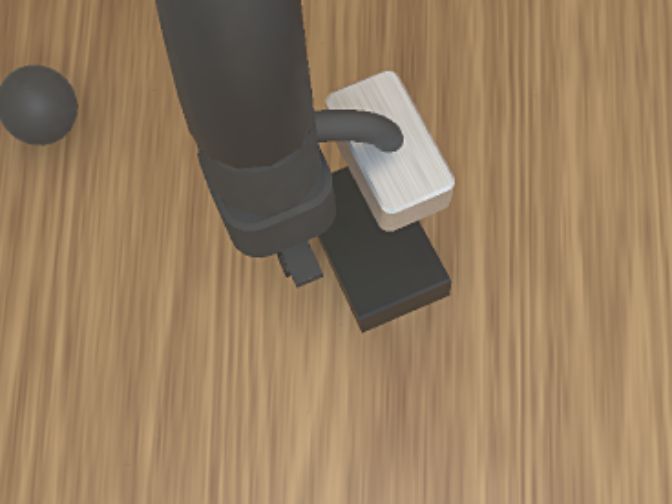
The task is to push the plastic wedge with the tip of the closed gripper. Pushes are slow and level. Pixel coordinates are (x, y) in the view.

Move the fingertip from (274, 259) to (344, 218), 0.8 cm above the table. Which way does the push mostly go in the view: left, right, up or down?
right

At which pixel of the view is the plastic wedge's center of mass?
(380, 255)

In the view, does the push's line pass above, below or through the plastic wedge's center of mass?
Above it

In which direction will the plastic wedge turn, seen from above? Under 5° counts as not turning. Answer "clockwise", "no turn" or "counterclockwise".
clockwise
